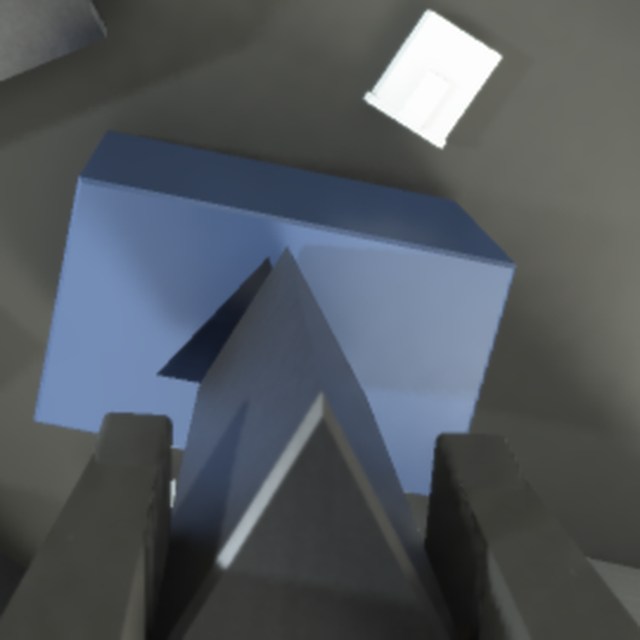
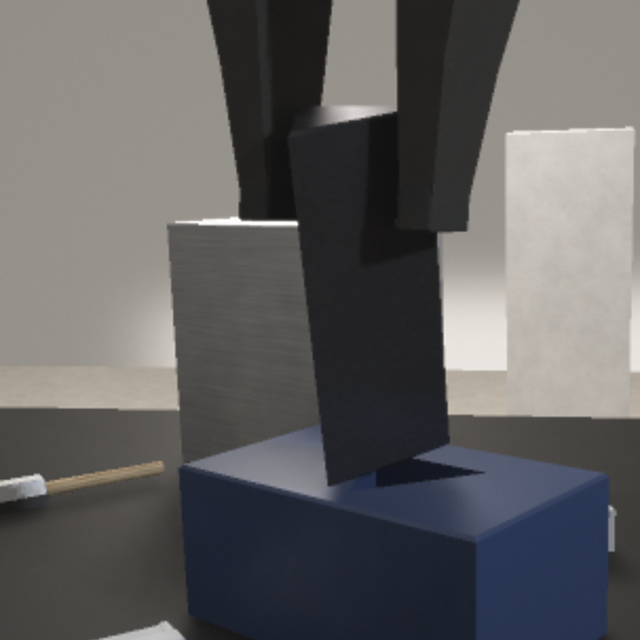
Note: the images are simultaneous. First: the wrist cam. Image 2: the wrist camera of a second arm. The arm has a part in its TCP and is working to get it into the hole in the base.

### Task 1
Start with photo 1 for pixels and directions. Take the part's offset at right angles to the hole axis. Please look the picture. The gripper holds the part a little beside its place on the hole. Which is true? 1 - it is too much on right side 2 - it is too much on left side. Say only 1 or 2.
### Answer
1

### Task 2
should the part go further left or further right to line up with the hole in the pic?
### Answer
further left

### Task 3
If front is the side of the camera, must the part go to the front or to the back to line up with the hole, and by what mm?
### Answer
To the back, 3.0 mm.

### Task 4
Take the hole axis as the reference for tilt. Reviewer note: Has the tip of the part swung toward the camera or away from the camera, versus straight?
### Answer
The tip has swung 13° away from the camera.

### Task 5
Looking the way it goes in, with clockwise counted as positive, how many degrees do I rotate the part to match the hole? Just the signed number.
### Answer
+10
